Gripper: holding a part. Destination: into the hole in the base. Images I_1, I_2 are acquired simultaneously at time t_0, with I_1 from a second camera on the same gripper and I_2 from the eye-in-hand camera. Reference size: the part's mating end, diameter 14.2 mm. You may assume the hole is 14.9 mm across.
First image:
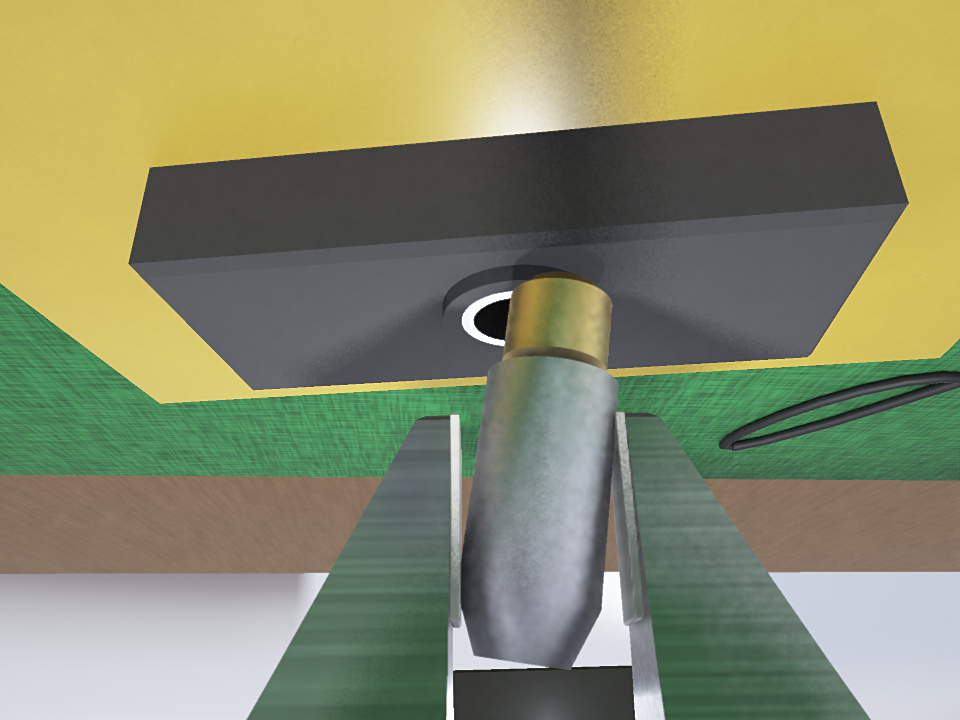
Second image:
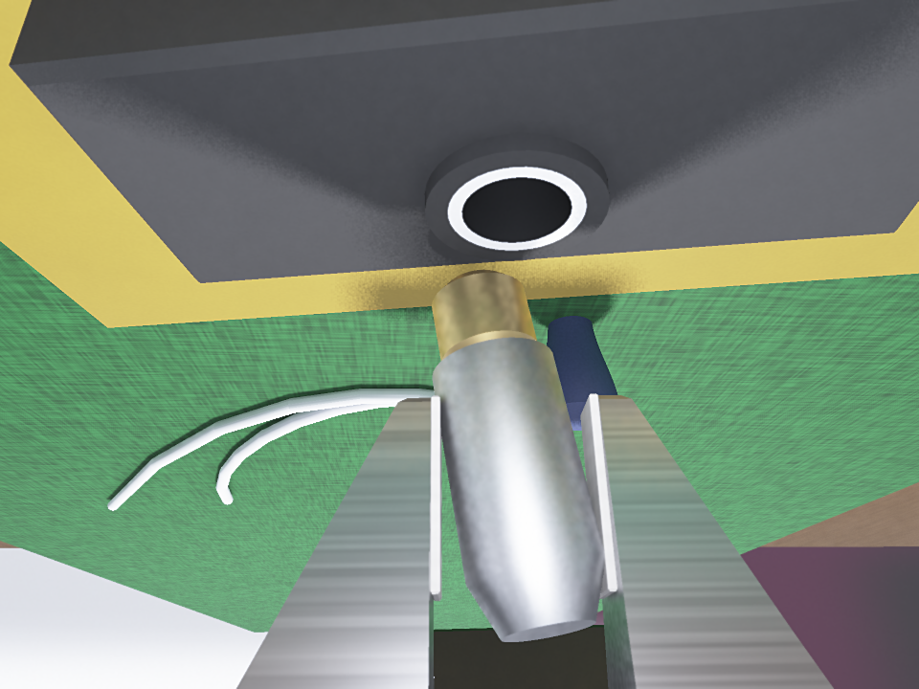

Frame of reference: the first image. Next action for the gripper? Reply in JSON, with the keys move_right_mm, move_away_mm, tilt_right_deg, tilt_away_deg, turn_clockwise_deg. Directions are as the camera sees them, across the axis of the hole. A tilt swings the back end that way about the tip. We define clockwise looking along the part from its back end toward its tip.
{"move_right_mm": -6.7, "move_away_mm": 14.5, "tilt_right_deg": 9, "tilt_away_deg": -4, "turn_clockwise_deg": 0}
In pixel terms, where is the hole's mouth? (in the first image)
(519, 320)
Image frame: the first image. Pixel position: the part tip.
(562, 288)
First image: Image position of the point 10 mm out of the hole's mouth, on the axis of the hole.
(521, 377)
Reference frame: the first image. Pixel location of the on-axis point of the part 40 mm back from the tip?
(530, 580)
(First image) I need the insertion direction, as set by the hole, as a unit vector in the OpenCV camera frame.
[-0.01, -0.90, 0.43]
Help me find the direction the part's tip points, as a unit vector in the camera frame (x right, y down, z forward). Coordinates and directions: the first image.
[0.14, -0.92, 0.36]
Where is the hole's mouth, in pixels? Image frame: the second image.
(516, 212)
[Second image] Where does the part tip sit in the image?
(475, 289)
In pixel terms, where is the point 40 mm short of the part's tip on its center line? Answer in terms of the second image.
(531, 552)
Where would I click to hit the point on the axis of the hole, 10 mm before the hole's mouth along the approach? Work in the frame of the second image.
(520, 276)
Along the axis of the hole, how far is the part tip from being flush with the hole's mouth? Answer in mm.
3.2 mm
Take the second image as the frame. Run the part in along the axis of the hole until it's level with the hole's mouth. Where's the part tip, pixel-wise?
(475, 271)
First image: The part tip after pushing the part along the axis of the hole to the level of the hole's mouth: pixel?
(561, 269)
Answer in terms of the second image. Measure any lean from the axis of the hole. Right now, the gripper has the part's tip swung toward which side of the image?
Left
